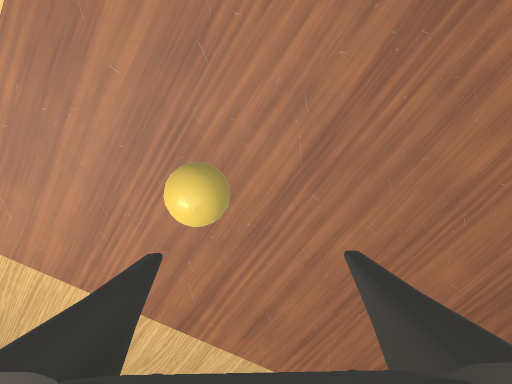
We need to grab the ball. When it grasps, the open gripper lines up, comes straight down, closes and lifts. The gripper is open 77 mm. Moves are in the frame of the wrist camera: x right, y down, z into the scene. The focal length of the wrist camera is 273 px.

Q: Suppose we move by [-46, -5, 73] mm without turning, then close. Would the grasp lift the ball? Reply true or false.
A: false
